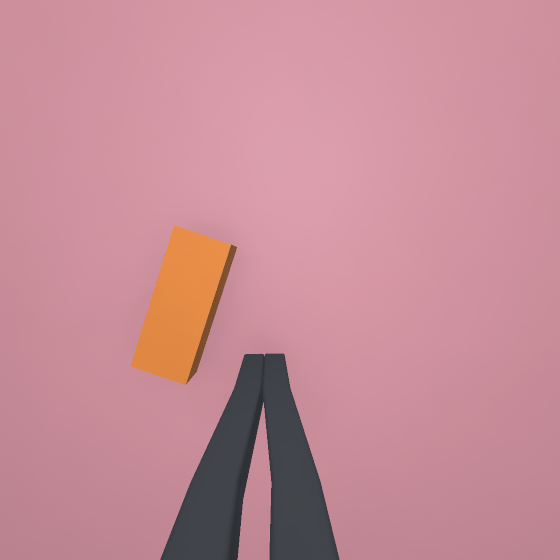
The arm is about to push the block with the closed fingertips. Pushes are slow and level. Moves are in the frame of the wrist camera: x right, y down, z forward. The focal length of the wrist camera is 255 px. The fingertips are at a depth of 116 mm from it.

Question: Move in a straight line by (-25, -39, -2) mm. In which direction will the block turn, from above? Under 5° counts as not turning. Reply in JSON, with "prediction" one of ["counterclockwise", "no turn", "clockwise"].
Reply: {"prediction": "counterclockwise"}

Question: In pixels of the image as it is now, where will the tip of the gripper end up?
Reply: (208, 277)

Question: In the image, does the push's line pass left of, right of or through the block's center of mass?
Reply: Right of it
